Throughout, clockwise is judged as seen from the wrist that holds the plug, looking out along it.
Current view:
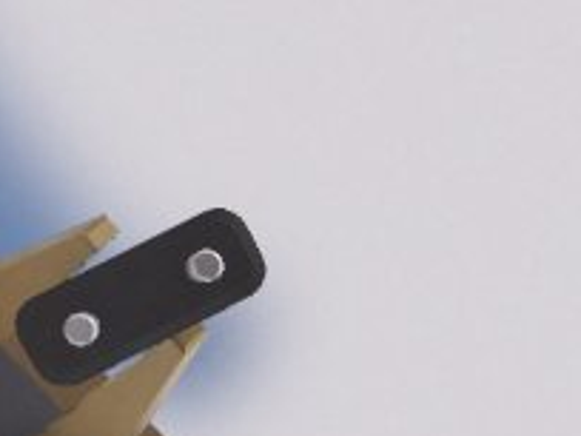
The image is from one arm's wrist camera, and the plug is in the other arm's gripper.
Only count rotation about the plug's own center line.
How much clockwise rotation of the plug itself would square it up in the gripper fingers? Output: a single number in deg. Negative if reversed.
13
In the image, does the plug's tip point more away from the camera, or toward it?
toward
